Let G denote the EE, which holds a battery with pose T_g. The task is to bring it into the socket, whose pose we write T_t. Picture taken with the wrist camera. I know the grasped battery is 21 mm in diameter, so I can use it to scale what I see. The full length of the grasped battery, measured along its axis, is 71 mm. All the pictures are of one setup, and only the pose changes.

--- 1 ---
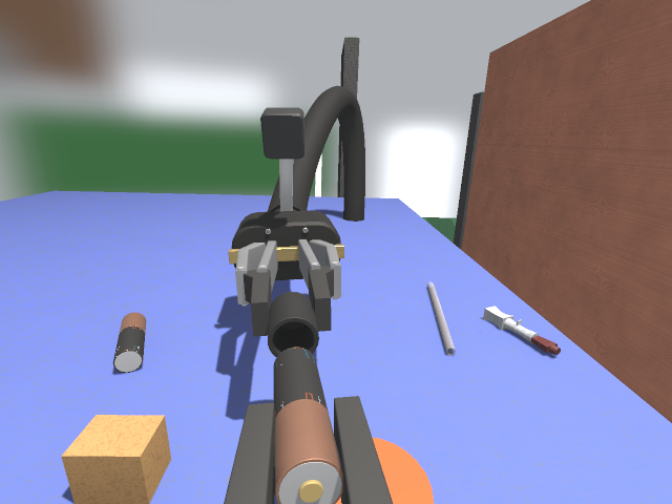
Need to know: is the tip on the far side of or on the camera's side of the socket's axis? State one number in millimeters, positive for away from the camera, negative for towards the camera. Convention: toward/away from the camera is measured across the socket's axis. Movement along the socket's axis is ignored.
2.7

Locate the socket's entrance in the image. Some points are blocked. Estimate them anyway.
(293, 340)

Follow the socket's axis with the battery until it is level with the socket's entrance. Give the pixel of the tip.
(293, 344)

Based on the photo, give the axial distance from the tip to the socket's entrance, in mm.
19.0

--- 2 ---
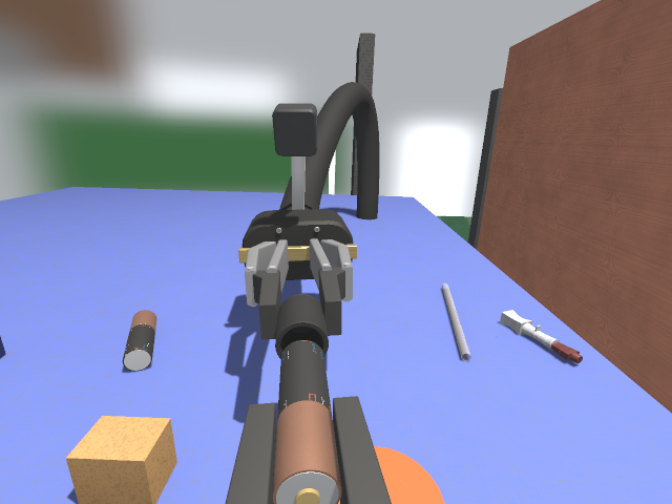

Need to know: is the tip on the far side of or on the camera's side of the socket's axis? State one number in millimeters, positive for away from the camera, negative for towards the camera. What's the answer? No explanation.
0.0

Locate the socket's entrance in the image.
(302, 345)

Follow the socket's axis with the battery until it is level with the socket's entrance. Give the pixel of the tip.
(302, 345)

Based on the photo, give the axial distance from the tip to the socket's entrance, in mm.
11.1

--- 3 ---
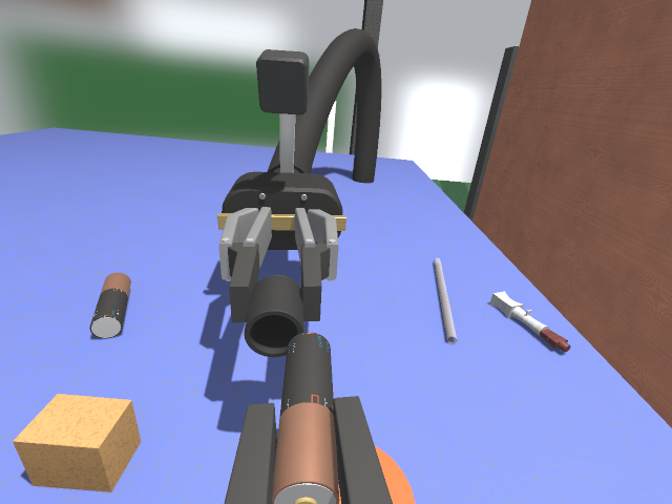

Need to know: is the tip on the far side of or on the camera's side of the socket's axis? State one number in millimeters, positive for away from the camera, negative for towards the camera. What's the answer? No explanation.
8.4

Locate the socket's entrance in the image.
(274, 334)

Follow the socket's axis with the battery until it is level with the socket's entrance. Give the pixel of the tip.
(308, 348)

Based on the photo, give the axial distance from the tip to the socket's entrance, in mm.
0.6

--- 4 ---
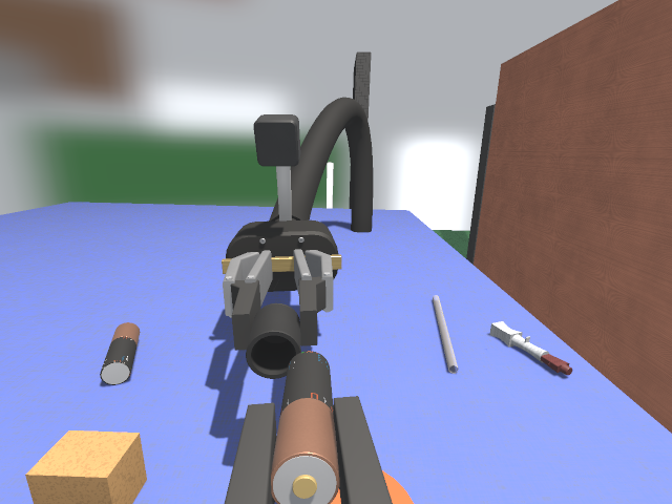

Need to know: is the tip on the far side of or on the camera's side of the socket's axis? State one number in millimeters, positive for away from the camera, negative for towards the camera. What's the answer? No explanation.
4.1

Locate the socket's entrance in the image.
(273, 355)

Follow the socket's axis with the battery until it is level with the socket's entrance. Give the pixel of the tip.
(308, 362)

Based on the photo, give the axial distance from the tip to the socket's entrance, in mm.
7.5
